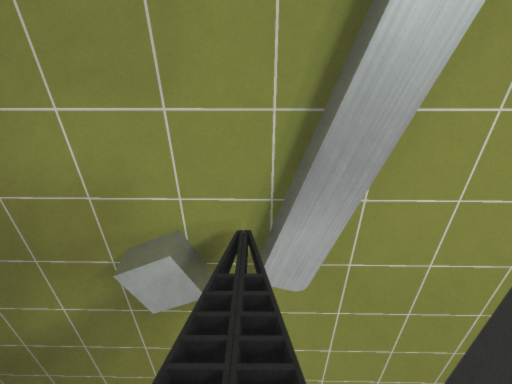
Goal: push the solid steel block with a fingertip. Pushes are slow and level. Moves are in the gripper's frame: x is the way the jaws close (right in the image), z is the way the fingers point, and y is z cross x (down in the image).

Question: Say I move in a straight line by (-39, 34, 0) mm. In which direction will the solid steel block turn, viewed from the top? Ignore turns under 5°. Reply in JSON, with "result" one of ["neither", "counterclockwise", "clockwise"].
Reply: {"result": "clockwise"}

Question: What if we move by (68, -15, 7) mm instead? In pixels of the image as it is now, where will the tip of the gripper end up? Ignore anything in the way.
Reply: (403, 198)

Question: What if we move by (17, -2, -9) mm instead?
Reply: (283, 245)

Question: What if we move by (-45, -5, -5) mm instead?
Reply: (137, 235)

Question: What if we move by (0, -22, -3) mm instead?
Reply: (241, 199)

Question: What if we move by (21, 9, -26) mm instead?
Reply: (296, 300)

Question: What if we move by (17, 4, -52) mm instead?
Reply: (293, 362)
